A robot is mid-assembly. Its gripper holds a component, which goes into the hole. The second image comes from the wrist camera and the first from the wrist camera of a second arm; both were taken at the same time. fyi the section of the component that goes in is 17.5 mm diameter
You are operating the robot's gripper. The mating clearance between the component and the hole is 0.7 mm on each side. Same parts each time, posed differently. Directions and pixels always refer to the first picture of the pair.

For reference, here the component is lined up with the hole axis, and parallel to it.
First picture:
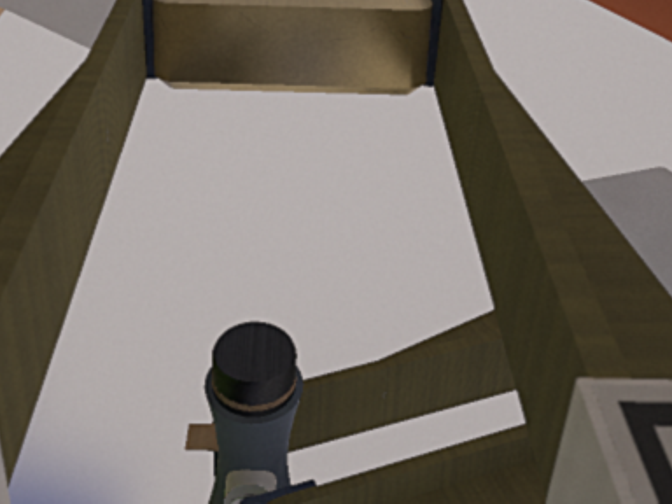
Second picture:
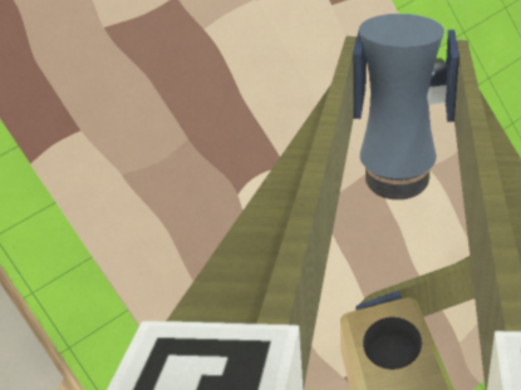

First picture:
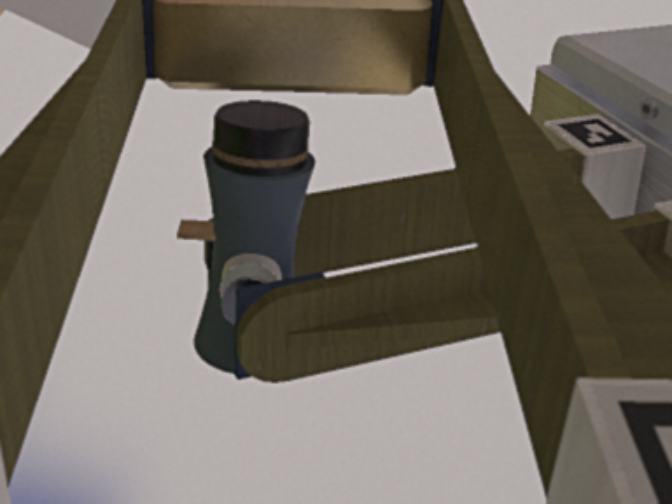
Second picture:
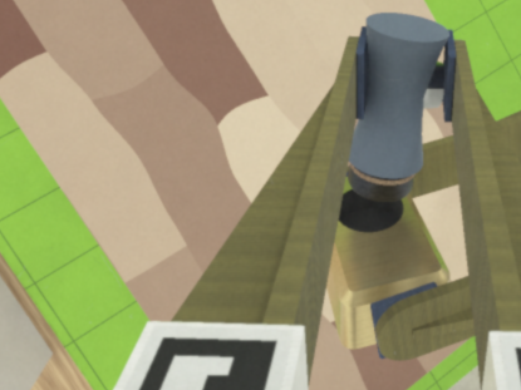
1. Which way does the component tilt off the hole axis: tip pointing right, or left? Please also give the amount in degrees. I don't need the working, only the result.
3 degrees right
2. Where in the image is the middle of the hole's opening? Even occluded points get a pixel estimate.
(259, 64)
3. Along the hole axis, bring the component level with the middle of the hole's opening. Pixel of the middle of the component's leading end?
(263, 70)
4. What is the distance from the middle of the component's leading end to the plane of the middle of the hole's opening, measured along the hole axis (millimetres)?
8.4
